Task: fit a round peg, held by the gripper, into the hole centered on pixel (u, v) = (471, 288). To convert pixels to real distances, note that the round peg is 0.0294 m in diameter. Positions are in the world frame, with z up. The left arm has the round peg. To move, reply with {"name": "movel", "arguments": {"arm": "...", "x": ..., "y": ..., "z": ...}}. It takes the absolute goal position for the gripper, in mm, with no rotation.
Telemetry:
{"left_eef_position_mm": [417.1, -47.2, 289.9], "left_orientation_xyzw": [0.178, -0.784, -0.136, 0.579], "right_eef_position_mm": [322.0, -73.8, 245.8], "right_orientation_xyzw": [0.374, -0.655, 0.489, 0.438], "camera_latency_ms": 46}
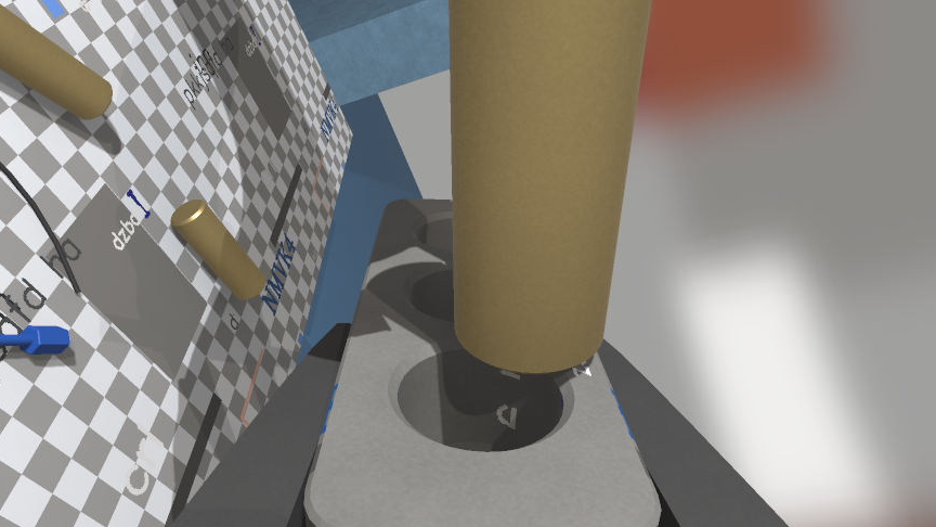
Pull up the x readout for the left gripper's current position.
417.1
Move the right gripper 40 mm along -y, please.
{"name": "movel", "arguments": {"arm": "right", "x": 322.0, "y": -113.8, "z": 245.8}}
